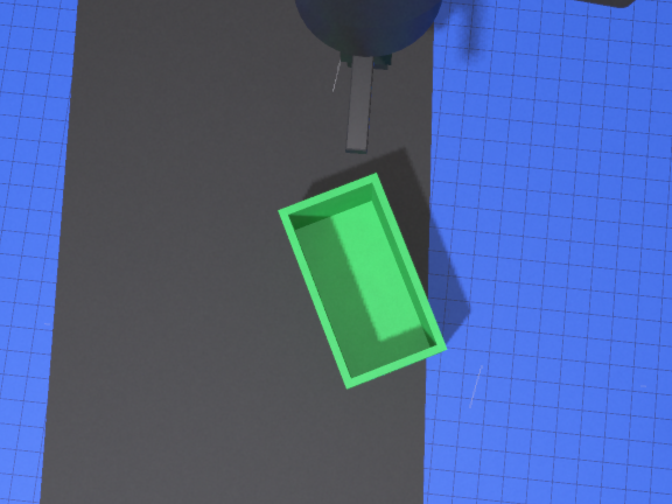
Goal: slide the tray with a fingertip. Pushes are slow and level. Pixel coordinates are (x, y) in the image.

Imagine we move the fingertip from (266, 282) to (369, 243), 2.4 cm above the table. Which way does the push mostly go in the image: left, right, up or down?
right

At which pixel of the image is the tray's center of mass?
(362, 285)

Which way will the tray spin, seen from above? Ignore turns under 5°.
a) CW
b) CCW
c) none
a
